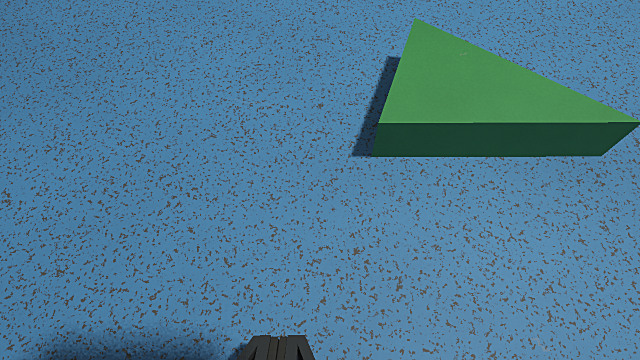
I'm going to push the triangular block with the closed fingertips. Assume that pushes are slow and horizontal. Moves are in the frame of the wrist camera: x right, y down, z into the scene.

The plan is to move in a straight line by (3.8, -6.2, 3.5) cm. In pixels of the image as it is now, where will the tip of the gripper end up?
(410, 99)

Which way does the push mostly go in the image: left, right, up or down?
up

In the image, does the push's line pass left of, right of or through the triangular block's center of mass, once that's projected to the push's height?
Left of it

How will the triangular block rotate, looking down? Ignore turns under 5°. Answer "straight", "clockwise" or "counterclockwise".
clockwise

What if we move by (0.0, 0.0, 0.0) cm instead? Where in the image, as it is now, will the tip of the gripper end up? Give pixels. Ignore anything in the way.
(279, 340)

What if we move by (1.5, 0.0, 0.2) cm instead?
(346, 338)
